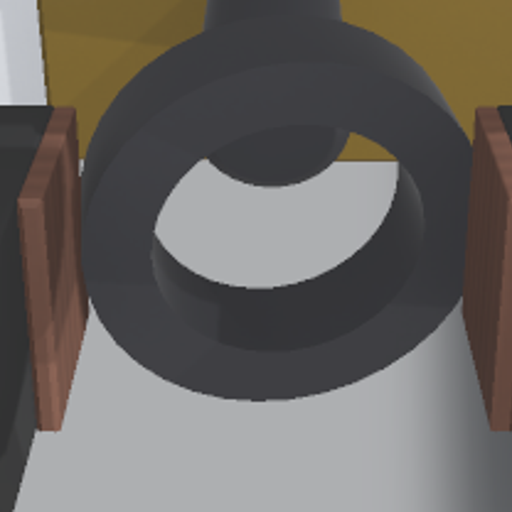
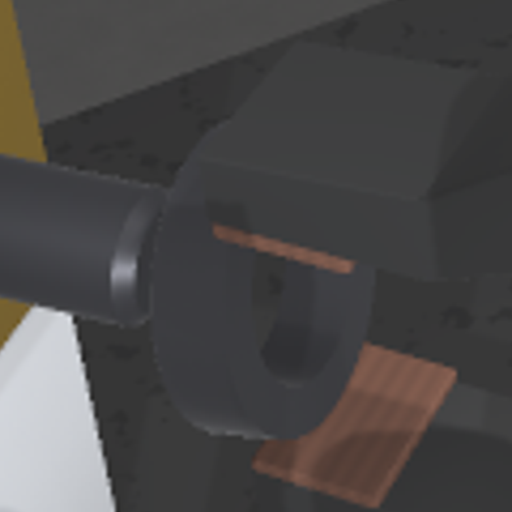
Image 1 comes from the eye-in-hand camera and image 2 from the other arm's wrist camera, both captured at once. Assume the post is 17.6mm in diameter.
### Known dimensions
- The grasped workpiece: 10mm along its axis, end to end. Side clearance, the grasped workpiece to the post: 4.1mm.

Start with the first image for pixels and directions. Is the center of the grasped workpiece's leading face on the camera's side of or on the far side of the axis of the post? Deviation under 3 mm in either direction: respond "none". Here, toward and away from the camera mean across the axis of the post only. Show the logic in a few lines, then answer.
The first image: leading end at (273, 184), post at (271, 130)
The second image: leading end at (234, 272), post at (161, 260)
Let g be the gap along the axis, d the offset away from the first image's camera, and s the offset to the right in the first image
s ≈ 0.3 mm
In the first image it looks 5.5 mm out along the axis: 0.53 g + 0.85 d = 5.5
In the second image it looks 9.0 mm out along the axis: 0.91 g + 0.29 d - 0.3 s = 9.0
Solving: g = 9.9 mm, d = 0.3 mm
Answer: none
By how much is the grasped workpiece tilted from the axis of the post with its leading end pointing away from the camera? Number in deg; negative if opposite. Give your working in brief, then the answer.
Leading end at (273, 184)
10 mm back along its center line: (290, 245)
If it were straight, that would be at (272, 246)
The difference has a component of 0.7 px towards the camera
At about 8.74 px/mm, that's 0.7 / 8.74 = 0.1 mm
Its rear end leans asin(0.1 / 10) = 1° that way, so its leading end points away from the camera
Answer: 1
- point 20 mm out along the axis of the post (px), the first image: (269, 244)
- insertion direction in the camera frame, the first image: [0.01, -0.43, 0.90]
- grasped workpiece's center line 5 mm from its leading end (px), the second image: (270, 275)
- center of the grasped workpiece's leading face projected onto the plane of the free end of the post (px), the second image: (161, 256)
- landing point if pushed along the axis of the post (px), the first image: (274, 133)
